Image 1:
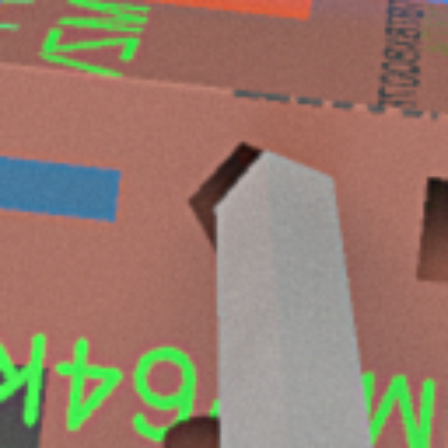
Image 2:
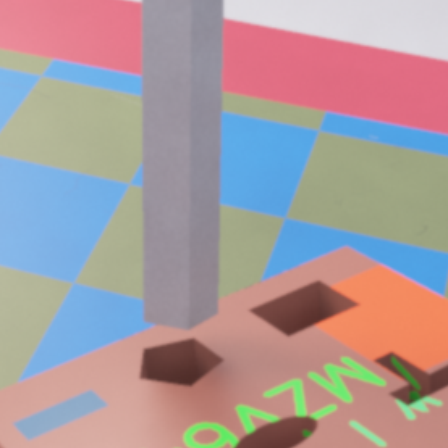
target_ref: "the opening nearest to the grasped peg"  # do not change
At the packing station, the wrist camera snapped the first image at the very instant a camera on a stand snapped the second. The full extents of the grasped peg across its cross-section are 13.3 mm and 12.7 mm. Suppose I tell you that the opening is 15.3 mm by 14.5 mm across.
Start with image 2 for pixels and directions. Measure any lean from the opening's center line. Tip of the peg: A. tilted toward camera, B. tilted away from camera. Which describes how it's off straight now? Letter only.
A
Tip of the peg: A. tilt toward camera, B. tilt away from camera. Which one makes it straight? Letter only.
B
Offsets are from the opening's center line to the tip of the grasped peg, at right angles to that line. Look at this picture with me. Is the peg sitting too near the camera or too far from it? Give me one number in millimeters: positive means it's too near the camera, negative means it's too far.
-4.4 mm
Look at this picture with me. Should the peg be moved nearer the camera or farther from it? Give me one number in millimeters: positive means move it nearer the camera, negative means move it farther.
+4.4 mm
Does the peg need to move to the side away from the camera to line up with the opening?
No
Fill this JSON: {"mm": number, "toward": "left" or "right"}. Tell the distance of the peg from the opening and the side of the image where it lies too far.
{"mm": 0.8, "toward": "right"}
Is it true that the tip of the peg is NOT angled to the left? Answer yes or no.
no
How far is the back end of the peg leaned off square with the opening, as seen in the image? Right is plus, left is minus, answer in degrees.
6°
